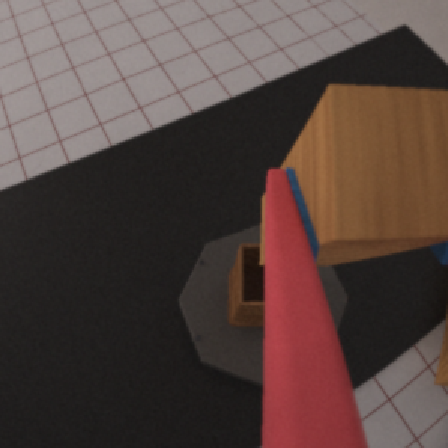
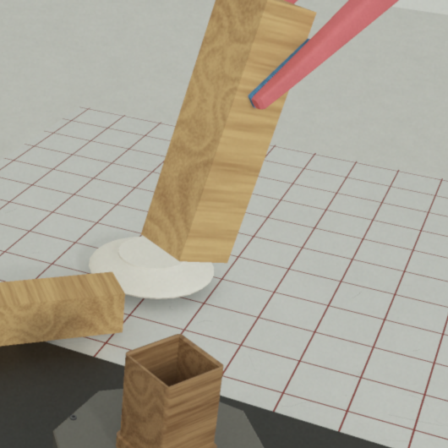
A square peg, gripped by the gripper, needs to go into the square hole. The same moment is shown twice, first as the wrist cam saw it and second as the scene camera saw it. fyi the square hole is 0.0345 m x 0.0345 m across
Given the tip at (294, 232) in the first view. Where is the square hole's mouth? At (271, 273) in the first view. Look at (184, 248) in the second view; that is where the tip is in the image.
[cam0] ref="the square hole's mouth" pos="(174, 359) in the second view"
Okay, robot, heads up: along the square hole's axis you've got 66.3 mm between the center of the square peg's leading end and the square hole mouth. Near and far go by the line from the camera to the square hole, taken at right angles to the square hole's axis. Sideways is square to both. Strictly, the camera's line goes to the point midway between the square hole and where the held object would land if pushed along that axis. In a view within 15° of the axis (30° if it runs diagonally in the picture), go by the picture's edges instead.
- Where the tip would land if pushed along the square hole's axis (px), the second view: (173, 358)
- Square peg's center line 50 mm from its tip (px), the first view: (320, 216)
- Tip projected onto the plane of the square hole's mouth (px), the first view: (272, 273)
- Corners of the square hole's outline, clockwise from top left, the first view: (242, 246), (297, 246), (300, 300), (242, 301)
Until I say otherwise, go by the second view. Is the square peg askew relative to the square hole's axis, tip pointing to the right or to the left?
Left
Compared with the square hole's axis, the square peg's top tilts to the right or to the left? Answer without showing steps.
Right
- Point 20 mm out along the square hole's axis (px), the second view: (177, 327)
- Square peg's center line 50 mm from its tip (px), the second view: (215, 154)
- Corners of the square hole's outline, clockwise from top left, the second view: (129, 353), (179, 335), (220, 365), (169, 385)
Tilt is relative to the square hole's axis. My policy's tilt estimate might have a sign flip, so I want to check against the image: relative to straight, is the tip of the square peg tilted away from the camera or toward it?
The tip is tilted toward the camera.
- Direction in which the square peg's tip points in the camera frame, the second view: [-0.28, 0.89, 0.36]
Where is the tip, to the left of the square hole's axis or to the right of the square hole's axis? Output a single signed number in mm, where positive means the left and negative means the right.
0.5
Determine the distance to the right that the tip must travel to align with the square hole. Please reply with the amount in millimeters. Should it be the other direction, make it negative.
0.5
